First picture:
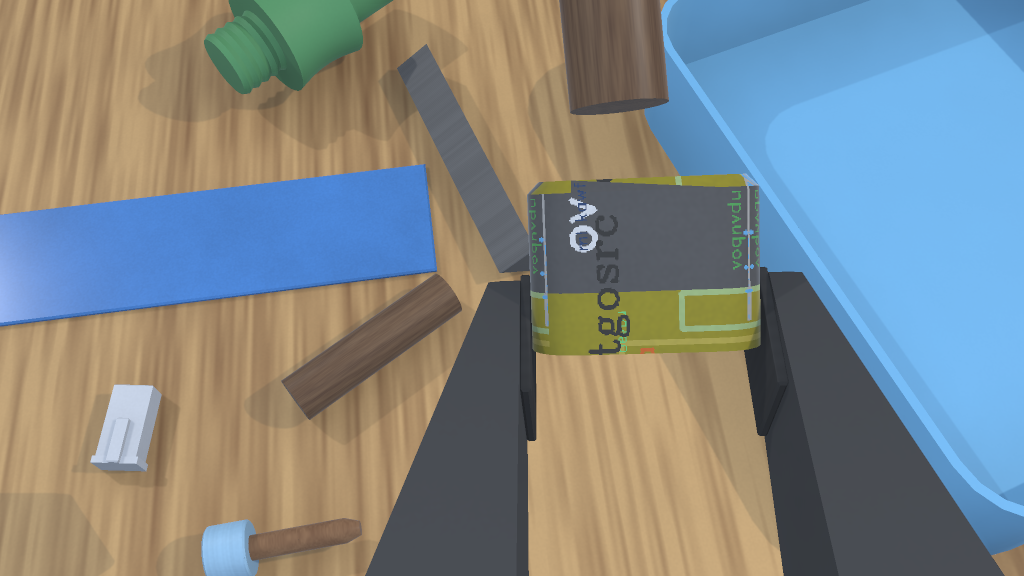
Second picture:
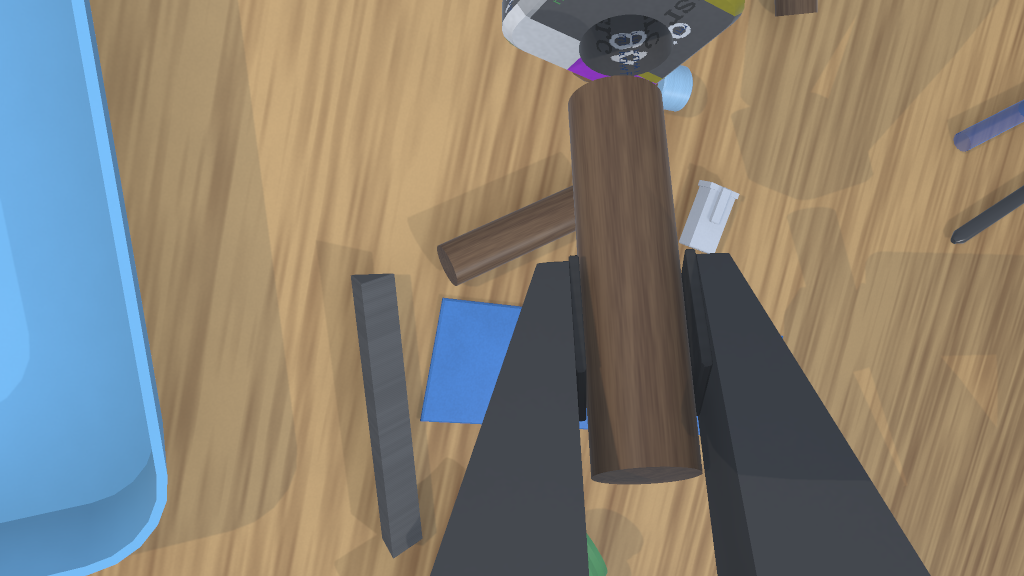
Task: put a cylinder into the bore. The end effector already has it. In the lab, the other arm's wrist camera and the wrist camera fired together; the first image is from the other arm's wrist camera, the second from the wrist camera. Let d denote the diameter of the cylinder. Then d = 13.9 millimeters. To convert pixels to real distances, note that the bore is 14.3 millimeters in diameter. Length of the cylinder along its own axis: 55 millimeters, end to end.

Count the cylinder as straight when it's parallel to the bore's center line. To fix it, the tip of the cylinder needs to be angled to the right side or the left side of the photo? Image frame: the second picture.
It needs to be angled to the right side.
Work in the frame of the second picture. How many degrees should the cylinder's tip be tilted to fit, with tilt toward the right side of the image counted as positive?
2°
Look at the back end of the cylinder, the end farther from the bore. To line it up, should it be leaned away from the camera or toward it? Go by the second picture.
Toward it
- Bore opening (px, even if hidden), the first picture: (609, 180)
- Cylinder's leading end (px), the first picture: (619, 107)
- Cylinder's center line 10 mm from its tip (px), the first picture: (612, 35)
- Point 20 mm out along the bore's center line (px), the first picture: (605, 35)
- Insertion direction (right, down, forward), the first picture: [0.04, 0.99, 0.11]
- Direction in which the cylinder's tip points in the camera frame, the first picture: [0.10, 0.99, 0.07]
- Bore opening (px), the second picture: (625, 47)
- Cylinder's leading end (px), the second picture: (614, 102)
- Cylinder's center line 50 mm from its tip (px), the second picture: (643, 439)
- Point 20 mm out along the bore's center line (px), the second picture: (632, 158)
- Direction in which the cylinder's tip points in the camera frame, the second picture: [-0.03, -0.93, 0.36]
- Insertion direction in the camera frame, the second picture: [0.01, -0.91, 0.41]
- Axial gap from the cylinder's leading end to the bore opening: 10.2 mm
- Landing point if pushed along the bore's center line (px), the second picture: (612, 47)
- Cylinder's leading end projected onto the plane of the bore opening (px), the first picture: (621, 180)
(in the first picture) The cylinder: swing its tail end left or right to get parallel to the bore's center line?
Right
